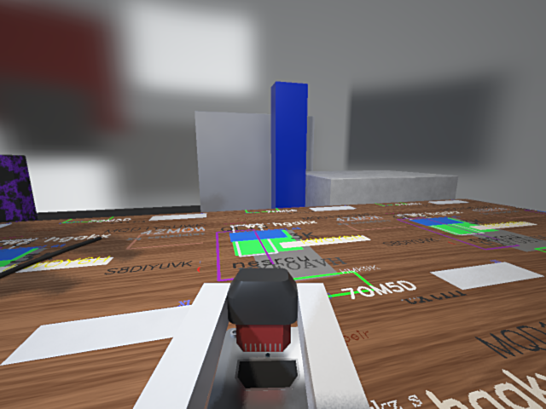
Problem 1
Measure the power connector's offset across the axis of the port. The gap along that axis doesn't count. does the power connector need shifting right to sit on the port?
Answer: yes

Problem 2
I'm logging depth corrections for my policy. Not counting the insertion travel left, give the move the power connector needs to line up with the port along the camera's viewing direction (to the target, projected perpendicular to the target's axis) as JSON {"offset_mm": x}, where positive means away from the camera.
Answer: {"offset_mm": -9}

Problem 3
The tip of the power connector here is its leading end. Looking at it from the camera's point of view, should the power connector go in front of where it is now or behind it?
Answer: front
